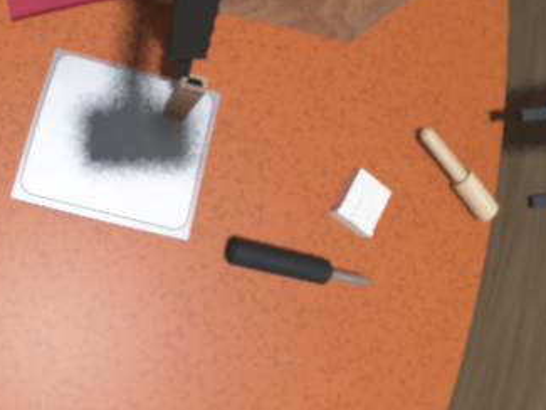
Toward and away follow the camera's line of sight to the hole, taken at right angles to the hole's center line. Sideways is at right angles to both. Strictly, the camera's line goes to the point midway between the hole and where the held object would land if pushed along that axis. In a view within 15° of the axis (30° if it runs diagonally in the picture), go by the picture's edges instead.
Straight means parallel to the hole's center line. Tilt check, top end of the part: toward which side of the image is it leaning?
Left
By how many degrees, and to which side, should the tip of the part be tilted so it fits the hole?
12.7° to the left
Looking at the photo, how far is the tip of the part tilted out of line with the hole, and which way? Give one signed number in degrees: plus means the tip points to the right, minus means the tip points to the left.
12.7°
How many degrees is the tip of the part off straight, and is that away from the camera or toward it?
12.4°, toward the camera
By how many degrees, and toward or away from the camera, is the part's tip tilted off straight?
12.4 degrees, toward the camera.
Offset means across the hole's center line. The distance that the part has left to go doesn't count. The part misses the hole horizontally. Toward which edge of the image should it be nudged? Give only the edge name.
right
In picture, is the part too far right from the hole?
No
